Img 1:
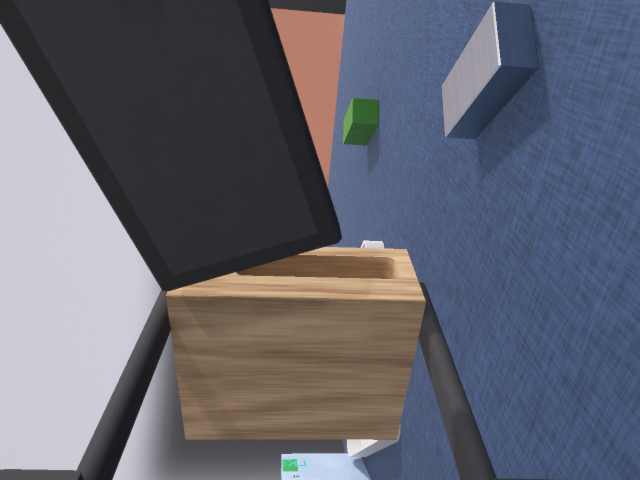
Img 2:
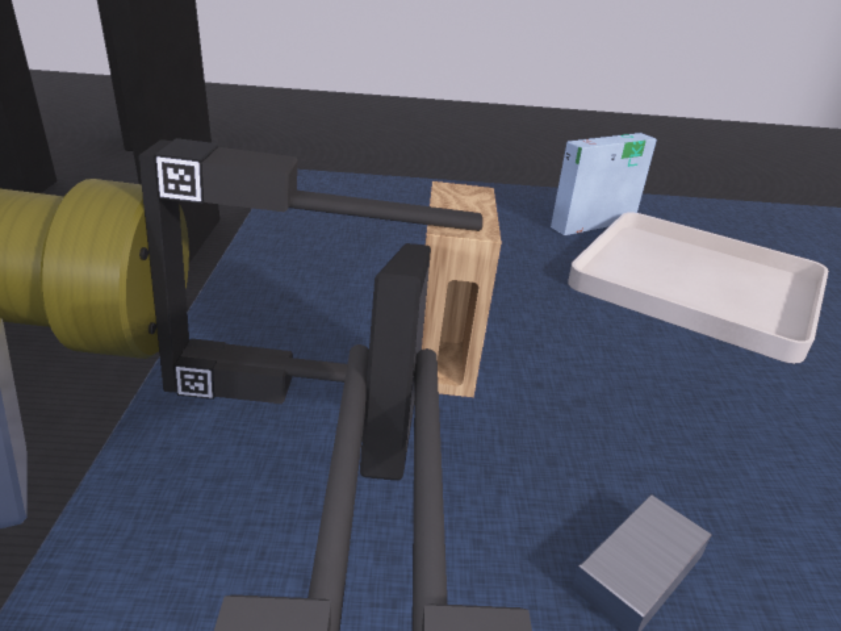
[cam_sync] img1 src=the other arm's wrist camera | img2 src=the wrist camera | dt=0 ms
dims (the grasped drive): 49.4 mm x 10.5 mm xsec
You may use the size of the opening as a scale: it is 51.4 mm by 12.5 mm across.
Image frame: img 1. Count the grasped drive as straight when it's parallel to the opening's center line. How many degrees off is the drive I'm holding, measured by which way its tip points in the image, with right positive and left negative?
20°
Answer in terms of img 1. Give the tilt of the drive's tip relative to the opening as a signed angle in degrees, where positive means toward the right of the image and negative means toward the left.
+20°
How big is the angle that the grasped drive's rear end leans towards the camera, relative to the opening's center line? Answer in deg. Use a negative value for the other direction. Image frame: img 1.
+1
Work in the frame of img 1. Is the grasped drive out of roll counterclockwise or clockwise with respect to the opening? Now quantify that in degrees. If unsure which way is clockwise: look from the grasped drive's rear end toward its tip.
counterclockwise, 1 degree
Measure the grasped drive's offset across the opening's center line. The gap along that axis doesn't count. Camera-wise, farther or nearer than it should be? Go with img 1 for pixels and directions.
Nearer
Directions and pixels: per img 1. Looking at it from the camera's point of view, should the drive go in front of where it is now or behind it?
behind
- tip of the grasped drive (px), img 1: (252, 258)
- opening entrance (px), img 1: (317, 265)
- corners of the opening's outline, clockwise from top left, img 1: (238, 253), (394, 257), (401, 279), (234, 275)
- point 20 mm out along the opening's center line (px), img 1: (321, 210)
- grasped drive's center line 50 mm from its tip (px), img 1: (168, 73)
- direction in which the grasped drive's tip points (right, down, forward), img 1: [0.28, 0.80, 0.52]
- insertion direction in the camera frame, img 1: [-0.06, 0.86, 0.51]
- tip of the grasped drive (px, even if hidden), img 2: (411, 308)
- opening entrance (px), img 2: (455, 335)
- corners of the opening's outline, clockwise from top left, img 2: (448, 279), (479, 282), (462, 386), (434, 383)
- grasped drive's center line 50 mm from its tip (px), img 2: (402, 337)
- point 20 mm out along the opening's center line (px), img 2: (455, 362)
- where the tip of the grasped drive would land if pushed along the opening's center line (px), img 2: (414, 290)
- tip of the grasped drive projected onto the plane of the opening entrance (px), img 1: (253, 302)
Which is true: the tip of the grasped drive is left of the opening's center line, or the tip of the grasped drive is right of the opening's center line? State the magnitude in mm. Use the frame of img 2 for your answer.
left, 18.2 mm
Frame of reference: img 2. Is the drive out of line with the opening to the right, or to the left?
left
